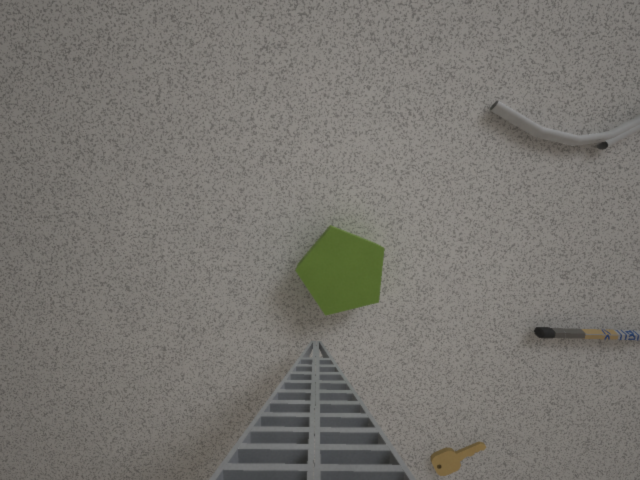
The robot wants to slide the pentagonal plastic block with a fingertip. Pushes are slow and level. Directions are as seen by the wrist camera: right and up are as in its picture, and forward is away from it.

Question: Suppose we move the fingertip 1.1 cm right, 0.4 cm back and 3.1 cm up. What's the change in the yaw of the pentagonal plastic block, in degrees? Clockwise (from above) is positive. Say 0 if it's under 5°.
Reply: 0

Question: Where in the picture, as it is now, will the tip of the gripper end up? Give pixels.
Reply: (331, 300)

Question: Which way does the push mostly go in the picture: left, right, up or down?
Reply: up

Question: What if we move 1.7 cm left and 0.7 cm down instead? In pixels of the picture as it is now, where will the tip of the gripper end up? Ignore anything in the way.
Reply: (291, 354)

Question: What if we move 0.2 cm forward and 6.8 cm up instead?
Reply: (316, 246)

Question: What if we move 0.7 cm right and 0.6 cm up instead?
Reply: (325, 335)

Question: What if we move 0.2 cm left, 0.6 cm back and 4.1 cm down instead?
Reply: (313, 407)

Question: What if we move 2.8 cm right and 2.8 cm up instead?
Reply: (355, 303)
